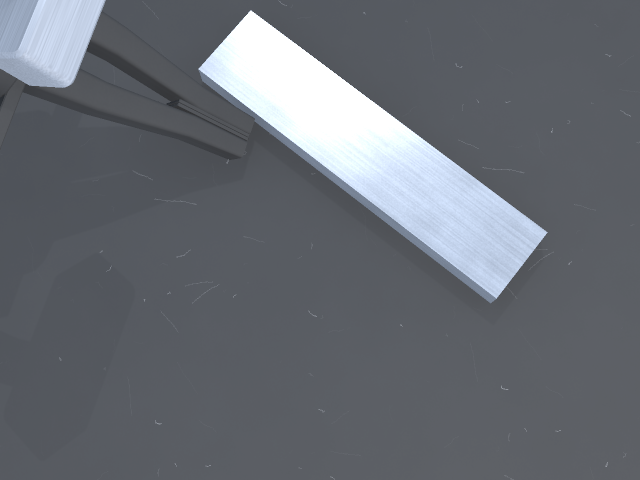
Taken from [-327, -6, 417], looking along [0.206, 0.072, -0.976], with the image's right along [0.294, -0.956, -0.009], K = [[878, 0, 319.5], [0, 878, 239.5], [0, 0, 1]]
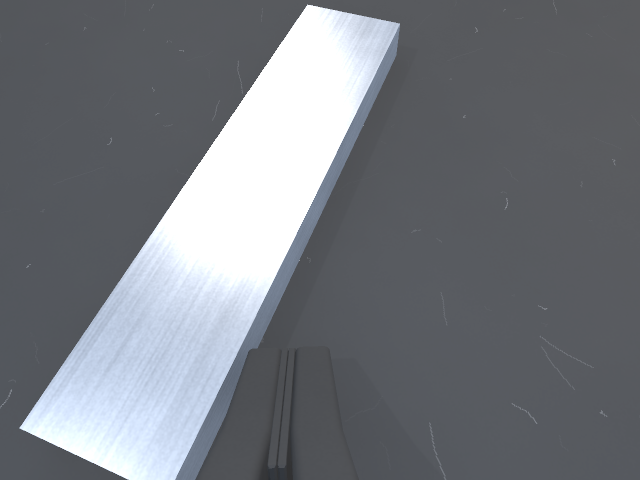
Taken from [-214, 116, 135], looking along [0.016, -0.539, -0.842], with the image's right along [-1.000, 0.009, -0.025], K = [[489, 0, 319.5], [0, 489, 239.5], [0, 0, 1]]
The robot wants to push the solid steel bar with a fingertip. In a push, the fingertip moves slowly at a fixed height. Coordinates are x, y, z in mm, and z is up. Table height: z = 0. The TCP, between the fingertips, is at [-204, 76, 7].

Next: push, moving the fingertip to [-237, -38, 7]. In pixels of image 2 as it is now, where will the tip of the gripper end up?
[383, 81]

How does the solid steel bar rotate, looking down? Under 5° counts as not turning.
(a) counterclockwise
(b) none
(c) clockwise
b
